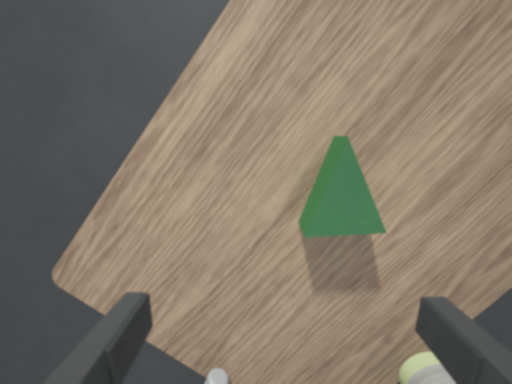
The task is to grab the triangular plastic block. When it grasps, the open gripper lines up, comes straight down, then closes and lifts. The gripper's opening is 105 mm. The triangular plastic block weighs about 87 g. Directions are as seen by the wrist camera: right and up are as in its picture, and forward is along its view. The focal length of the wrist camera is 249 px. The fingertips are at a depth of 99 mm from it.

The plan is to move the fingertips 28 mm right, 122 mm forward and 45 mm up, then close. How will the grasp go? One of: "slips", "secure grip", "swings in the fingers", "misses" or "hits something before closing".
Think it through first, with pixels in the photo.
Open fingertips: [240, 193] and [359, 194]
Their height above the table: 13 mm
Way in: a finger hits the triangular plastic block at [371, 195].
Answer: hits something before closing

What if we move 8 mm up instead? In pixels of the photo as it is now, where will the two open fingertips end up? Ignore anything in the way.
[151, 289] and [417, 292]

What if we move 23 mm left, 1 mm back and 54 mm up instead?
[90, 172] and [358, 174]

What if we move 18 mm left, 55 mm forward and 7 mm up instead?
[160, 255] and [330, 257]

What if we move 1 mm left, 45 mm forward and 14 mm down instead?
[181, 297] and [364, 300]
